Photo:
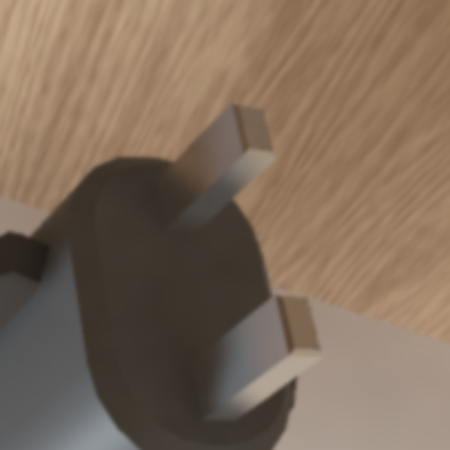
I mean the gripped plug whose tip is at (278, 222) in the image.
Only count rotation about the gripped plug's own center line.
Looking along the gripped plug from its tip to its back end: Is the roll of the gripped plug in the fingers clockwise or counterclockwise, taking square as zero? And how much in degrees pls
21.2° counterclockwise

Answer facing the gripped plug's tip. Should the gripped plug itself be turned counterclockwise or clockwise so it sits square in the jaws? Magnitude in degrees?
21.2° clockwise
